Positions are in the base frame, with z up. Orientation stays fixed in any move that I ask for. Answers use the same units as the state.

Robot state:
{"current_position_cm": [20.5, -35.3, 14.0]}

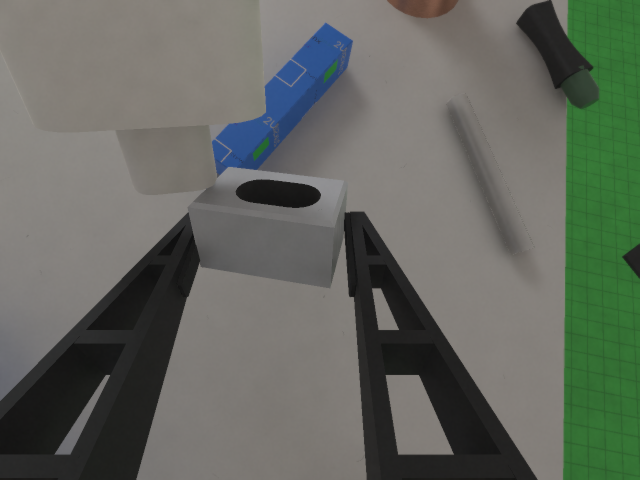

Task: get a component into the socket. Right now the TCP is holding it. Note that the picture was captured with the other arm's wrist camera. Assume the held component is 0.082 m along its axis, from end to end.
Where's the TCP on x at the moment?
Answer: 20.5
